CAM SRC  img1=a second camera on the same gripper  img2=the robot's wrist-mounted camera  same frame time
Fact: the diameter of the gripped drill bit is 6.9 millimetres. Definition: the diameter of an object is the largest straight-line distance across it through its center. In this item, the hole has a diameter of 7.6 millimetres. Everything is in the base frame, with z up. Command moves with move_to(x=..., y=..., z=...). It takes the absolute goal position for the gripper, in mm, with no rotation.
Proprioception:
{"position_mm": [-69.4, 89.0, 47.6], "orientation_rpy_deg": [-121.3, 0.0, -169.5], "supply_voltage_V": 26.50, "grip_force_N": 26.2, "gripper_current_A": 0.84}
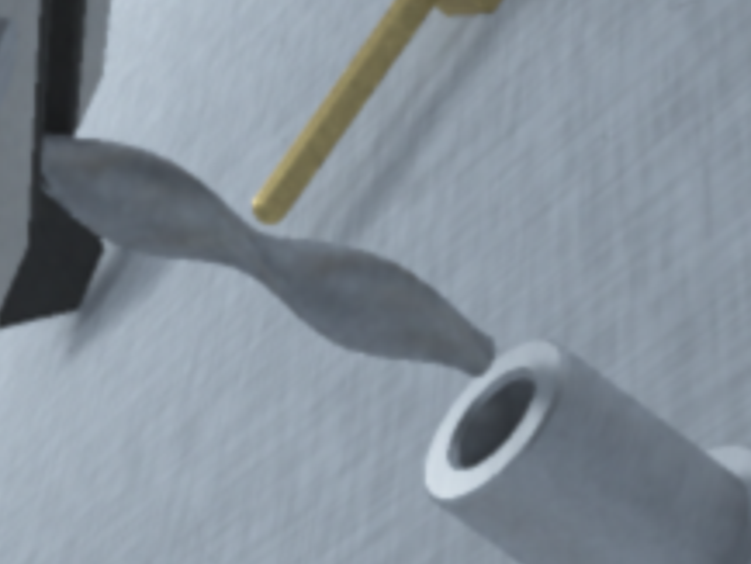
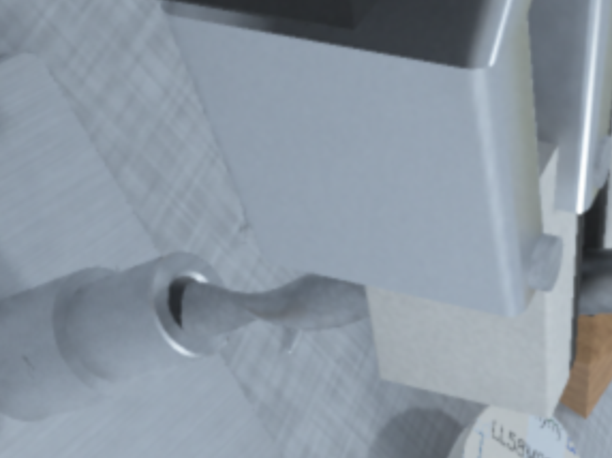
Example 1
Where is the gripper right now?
[-69.4, 89.0, 47.6]
